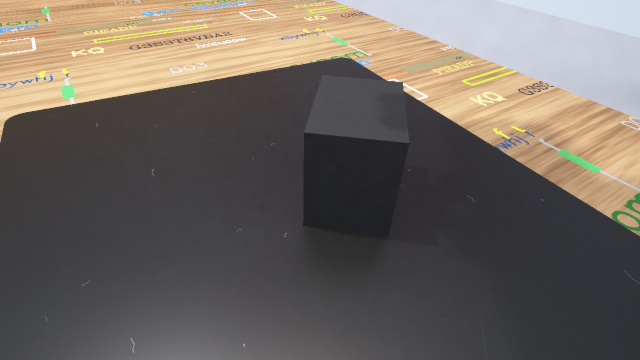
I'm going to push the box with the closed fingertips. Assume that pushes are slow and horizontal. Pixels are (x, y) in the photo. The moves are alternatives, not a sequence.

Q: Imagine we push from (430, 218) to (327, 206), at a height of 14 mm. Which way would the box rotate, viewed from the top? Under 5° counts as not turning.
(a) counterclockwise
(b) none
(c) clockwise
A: c

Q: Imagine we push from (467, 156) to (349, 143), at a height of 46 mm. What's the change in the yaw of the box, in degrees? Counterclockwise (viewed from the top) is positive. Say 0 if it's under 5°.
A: -29

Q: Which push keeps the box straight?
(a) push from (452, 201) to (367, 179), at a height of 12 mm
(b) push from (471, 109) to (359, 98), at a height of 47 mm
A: (a)

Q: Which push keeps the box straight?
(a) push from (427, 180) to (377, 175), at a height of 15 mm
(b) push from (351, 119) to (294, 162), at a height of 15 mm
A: (a)
